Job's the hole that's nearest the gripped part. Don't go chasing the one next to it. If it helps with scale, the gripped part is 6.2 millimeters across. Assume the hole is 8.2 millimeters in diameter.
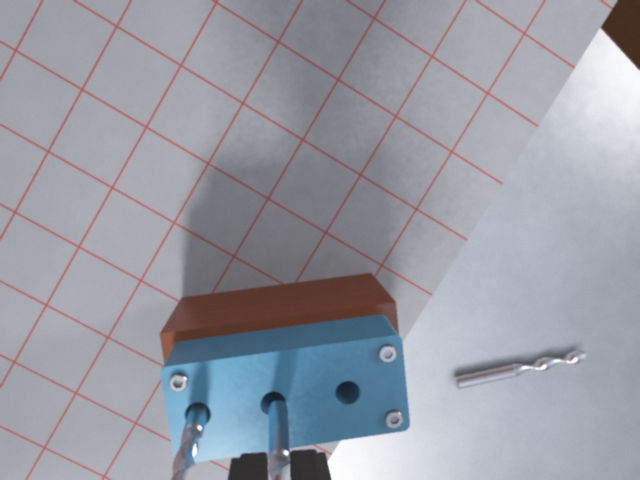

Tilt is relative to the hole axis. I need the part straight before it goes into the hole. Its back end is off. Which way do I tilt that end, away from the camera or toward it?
Toward the camera.
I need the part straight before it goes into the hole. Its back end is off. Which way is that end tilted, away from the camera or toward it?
Away from the camera.
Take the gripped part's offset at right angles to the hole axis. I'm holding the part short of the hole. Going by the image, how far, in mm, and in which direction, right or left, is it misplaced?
1.5 mm, right
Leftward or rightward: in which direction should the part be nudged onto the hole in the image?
Leftward
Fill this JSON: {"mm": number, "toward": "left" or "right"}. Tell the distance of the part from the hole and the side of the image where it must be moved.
{"mm": 1.5, "toward": "left"}
